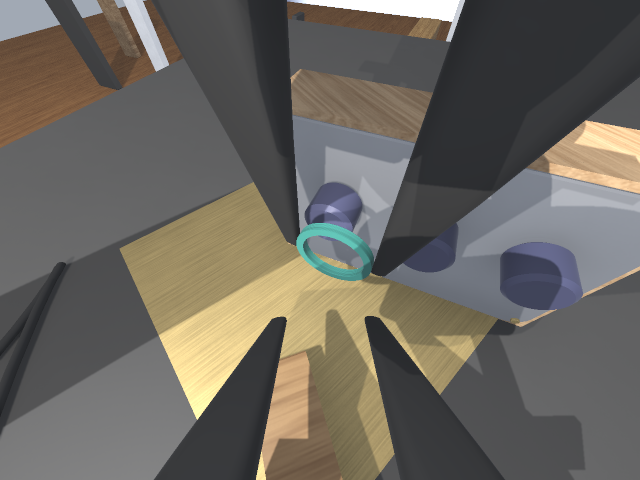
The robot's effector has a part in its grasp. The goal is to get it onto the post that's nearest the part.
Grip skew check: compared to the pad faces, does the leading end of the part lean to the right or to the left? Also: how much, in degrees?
0°
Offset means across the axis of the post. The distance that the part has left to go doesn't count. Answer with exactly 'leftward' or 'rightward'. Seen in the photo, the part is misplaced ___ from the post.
rightward
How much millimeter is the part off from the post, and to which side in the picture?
8.5 mm to the right
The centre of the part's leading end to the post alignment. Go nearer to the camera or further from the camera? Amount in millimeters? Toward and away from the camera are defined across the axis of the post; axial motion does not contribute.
Further, 3.2 mm
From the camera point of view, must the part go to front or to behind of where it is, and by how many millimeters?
To behind, 3.2 mm
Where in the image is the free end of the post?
(326, 226)
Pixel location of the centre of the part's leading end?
(335, 250)
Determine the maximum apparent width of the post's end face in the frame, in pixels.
44 px
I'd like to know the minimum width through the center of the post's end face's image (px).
26 px
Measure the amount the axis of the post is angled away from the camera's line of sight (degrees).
54°
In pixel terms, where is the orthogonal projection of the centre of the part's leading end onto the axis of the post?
(316, 245)
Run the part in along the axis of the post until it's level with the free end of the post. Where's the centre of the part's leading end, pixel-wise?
(344, 230)
